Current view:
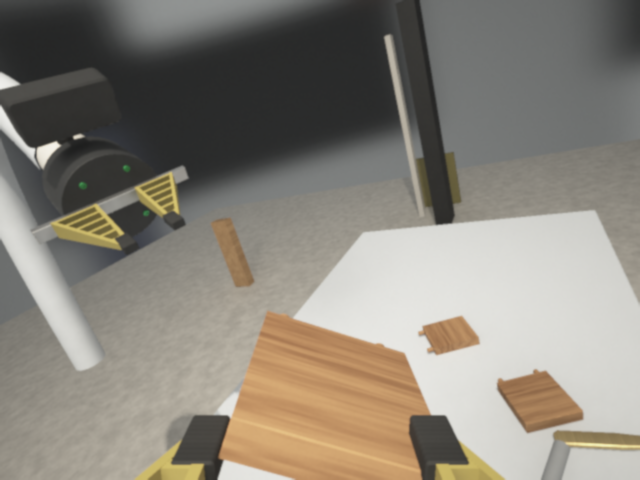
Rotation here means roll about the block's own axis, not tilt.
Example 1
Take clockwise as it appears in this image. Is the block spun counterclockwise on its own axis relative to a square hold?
No
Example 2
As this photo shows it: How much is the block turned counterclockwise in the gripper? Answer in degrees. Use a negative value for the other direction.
-18
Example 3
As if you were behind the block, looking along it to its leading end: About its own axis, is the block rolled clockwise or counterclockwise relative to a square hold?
Clockwise
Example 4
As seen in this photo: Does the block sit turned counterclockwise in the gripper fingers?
No
